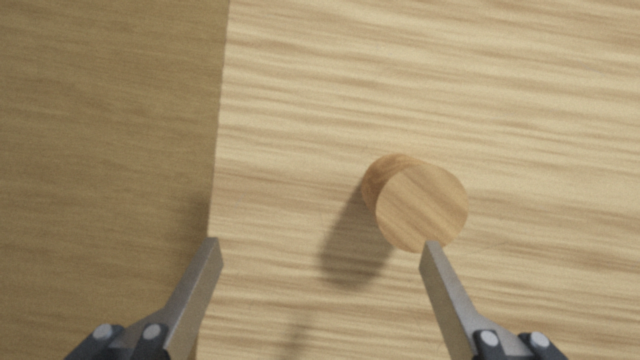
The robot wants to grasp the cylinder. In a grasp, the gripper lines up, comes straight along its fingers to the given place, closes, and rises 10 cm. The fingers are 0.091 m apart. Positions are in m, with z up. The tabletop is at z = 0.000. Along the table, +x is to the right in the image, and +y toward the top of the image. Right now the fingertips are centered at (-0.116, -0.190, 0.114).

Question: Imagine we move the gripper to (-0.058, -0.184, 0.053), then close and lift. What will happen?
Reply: It's held firmly, and lifts cleanly.
